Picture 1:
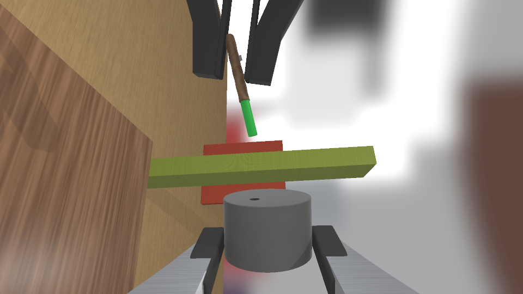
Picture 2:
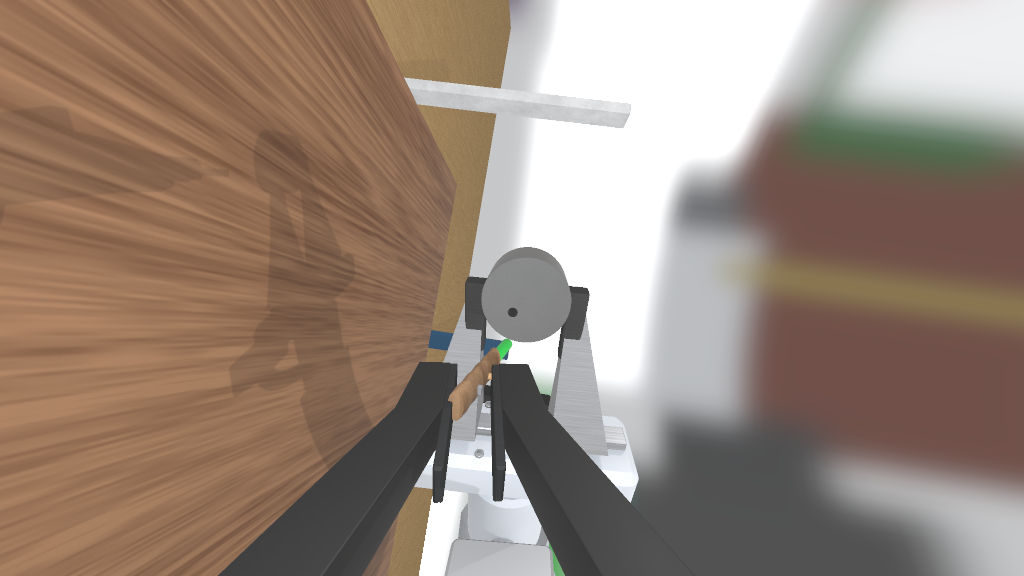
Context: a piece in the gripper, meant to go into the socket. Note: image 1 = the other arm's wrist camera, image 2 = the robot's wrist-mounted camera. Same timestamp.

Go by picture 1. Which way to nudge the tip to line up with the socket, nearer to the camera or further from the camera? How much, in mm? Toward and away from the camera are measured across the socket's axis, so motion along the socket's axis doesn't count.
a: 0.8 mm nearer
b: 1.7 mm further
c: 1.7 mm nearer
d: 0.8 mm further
b
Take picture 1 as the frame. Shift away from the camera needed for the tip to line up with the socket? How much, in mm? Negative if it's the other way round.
1.7
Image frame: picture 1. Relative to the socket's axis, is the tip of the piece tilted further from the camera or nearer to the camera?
Nearer
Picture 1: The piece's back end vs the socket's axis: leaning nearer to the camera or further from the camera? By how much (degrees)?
Further, 4°
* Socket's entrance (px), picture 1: (254, 199)
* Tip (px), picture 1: (253, 135)
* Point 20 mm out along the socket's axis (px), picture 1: (253, 150)
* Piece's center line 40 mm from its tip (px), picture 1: (230, 41)
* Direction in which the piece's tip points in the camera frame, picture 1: [0.24, 0.97, -0.05]
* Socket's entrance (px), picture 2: (512, 312)
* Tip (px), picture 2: (507, 343)
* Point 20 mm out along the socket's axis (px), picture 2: (508, 331)
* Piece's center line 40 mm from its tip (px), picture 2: (458, 402)
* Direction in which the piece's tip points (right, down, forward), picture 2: [0.26, -0.20, 0.94]
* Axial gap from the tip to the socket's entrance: 26.1 mm
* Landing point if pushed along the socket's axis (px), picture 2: (512, 316)
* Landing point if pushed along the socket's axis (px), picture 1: (254, 200)
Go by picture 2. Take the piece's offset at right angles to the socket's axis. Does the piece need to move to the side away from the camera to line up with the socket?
No
